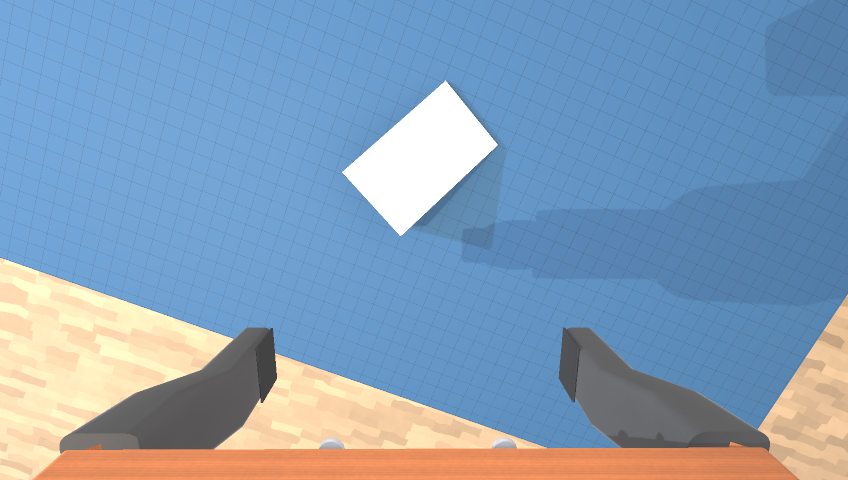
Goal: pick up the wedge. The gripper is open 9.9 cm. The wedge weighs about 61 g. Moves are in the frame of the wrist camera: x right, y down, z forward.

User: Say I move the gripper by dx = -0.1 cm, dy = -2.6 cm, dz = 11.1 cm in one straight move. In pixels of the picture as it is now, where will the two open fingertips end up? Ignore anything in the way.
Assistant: (337, 261) and (500, 261)

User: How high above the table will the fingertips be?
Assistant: 3.5 cm

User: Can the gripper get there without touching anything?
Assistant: Yes

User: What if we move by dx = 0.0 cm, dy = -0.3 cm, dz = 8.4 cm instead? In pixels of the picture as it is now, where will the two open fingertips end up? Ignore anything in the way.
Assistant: (329, 307) and (511, 307)

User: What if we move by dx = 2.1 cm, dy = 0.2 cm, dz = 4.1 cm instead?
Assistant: (355, 332) and (578, 332)
